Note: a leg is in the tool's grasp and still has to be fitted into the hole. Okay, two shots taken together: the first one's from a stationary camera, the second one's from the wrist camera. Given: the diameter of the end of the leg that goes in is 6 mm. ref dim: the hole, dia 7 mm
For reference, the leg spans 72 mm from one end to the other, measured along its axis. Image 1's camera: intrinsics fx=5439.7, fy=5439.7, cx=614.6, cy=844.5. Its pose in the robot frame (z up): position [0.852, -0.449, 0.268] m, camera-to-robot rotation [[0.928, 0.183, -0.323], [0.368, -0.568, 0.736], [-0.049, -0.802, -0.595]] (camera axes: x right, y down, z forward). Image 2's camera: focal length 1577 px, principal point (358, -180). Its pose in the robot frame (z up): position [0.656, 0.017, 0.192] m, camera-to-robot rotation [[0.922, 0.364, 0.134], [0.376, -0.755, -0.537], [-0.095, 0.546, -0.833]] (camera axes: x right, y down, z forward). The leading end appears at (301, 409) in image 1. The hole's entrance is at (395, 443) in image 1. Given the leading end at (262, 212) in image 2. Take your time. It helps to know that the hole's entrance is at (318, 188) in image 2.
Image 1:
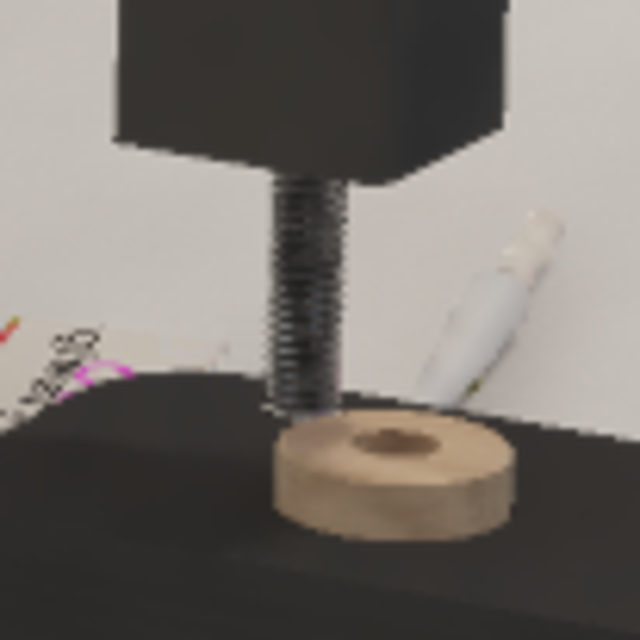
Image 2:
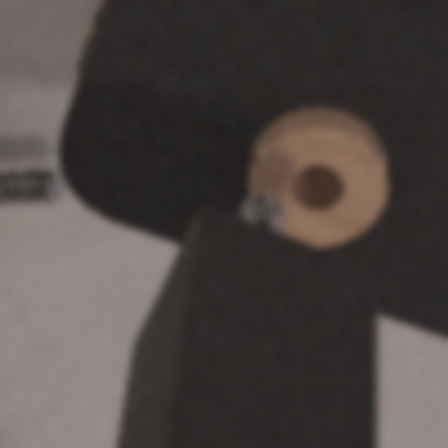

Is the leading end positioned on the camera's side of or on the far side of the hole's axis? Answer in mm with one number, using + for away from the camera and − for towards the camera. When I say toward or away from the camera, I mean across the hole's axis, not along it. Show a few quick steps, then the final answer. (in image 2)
Image 2: leading end at (262, 212), hole at (318, 188)
Image 1: leading end at (301, 409), hole at (395, 443)
Let g be the gap along the axis, d the offset away from image 2's camera, and s the offset to the right in image 2
s ≈ -7.1 mm
In image 2 it looks 3.2 mm out along the axis: 0.52 g + 0.85 d + 0.03 s = 3.2
In image 1 it looks 2.3 mm out along the axis: 0.95 g - 0.3 d - 0.02 s = 2.3
Solving: g = 3.0 mm, d = 2.2 mm
So: 2.2
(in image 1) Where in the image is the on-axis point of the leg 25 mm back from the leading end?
(312, 86)
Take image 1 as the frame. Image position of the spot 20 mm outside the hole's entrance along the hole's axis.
(406, 188)
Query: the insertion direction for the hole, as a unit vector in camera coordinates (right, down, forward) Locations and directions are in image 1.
[-0.06, 0.93, 0.37]
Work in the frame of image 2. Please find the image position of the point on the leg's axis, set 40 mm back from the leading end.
(245, 420)
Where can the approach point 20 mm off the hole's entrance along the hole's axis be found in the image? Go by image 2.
(316, 277)
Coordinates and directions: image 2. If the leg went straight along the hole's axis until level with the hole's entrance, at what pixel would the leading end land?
(263, 200)
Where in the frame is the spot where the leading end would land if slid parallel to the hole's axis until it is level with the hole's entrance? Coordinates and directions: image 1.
(299, 446)
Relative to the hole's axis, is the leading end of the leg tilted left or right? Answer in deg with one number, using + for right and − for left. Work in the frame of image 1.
0
